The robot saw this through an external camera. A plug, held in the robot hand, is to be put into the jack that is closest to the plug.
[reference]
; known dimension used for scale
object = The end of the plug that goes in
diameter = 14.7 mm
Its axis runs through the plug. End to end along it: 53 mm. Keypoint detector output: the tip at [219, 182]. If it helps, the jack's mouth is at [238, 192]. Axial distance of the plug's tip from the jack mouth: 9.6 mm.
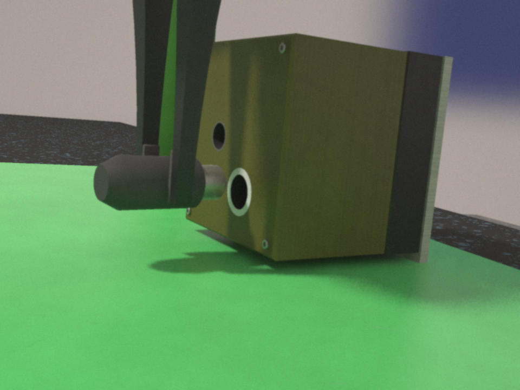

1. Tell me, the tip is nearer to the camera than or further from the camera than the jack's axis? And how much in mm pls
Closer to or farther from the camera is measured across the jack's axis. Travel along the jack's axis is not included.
0.3 mm nearer
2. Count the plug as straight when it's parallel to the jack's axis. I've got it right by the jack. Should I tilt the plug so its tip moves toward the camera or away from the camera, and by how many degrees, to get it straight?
Tip toward the camera, 6°
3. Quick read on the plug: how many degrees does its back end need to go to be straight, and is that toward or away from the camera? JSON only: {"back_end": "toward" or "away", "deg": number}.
{"back_end": "away", "deg": 6}
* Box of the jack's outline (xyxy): [230, 174, 247, 209]
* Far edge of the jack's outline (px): [230, 191]
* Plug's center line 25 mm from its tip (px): [167, 182]
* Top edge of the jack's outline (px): [239, 174]
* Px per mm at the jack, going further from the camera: 1.1
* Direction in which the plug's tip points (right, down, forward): [0.79, -0.01, 0.62]
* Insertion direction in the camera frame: [0.85, 0.00, 0.52]
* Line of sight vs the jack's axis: 60°
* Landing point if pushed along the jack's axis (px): [239, 182]
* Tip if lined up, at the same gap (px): [219, 191]
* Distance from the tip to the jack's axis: 4.0 mm
